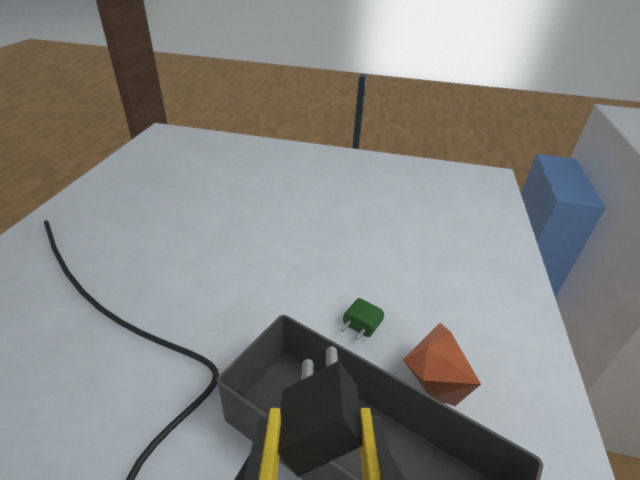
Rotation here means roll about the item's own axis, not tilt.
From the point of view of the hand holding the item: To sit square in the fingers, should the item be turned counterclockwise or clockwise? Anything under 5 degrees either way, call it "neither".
clockwise
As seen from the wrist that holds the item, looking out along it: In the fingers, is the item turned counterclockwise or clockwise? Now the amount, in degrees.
counterclockwise, 31.9 degrees
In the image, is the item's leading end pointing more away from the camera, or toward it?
away
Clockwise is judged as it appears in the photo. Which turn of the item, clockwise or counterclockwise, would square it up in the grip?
clockwise
